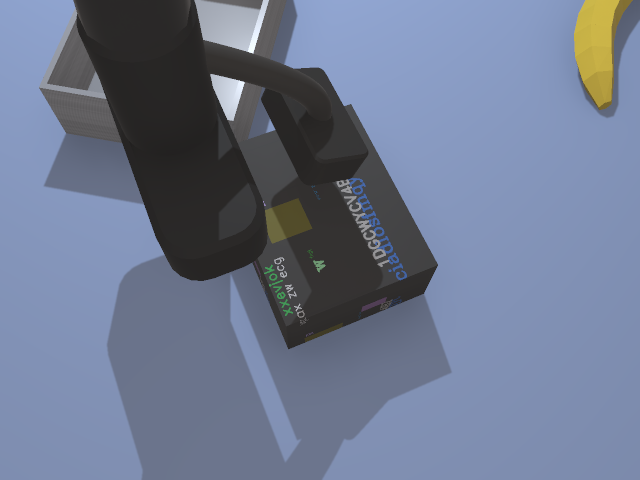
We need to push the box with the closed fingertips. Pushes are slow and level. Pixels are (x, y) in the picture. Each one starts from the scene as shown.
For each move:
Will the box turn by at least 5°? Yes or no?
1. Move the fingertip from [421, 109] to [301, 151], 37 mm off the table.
Yes
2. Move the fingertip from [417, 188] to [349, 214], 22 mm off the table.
No
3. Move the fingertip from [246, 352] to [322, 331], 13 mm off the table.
Yes
